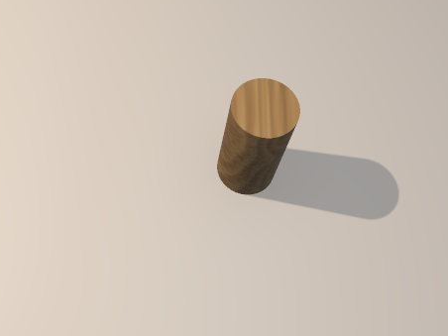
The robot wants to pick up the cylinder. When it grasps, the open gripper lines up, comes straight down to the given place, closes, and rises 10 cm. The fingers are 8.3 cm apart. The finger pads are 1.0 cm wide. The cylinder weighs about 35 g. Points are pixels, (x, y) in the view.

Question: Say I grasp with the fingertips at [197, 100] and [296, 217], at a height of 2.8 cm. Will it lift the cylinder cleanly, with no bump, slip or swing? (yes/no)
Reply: yes
